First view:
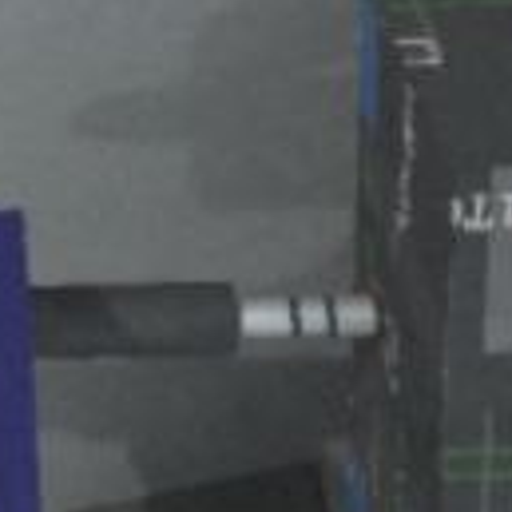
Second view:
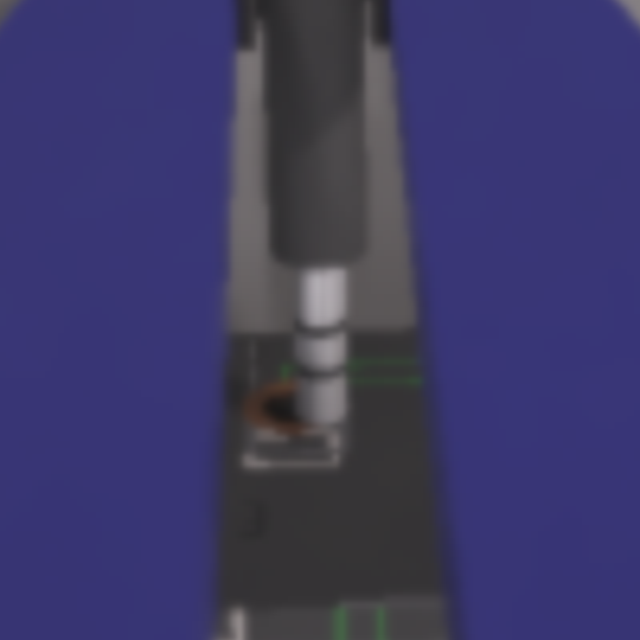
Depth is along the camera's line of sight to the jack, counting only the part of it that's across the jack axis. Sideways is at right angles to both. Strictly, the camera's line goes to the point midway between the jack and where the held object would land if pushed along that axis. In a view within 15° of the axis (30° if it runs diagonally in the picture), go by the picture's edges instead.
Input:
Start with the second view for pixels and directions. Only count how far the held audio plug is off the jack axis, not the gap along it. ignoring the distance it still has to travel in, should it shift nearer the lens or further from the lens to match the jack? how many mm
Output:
further from the lens, 3 mm

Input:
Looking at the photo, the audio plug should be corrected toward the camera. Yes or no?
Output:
No

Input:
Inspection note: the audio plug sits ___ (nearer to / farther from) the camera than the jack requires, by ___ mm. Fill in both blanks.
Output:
Nearer to, 3 mm

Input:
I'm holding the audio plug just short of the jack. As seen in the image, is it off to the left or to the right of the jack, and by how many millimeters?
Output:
To the right, 2 mm
